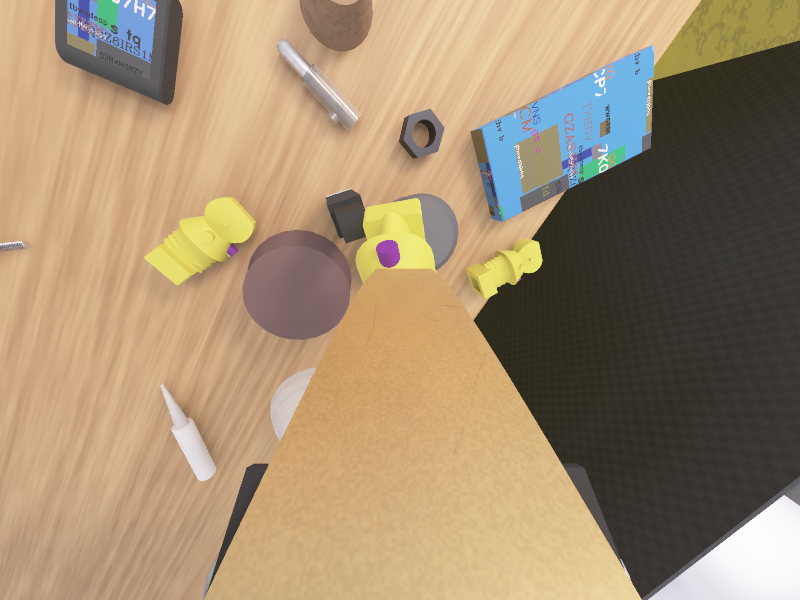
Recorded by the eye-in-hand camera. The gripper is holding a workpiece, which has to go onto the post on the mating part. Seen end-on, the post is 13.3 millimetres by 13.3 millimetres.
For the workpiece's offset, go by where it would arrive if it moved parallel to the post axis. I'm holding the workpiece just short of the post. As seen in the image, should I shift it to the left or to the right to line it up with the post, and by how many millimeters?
To the left, 17.9 mm
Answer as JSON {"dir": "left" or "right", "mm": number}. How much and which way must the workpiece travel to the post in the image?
{"dir": "left", "mm": 17.9}
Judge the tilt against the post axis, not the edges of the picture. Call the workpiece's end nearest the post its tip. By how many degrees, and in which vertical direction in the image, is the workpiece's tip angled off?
23° up
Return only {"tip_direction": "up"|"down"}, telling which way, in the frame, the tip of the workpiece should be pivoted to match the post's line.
{"tip_direction": "down"}
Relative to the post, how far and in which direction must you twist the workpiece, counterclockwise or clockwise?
Twist it 2° counterclockwise.
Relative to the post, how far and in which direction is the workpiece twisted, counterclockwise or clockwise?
It's twisted 2° clockwise.
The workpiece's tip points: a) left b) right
b
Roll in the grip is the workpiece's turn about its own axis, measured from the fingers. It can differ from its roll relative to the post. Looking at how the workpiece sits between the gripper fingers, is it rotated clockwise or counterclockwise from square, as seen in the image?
Counterclockwise
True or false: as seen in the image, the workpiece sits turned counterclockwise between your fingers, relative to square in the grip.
True
